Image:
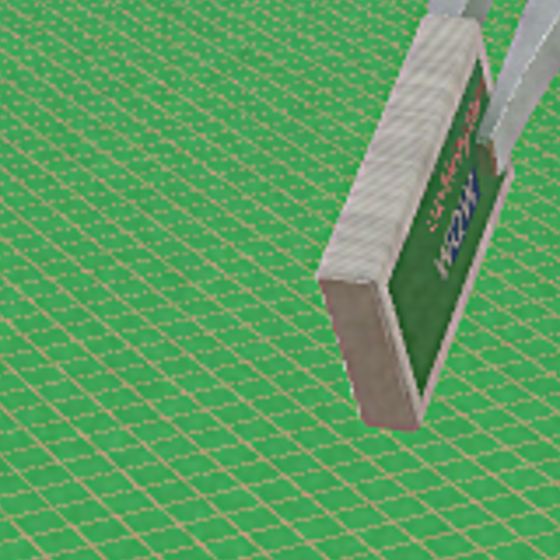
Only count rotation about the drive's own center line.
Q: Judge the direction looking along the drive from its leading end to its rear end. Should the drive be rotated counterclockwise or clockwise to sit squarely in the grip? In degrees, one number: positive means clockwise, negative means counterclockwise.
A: +1
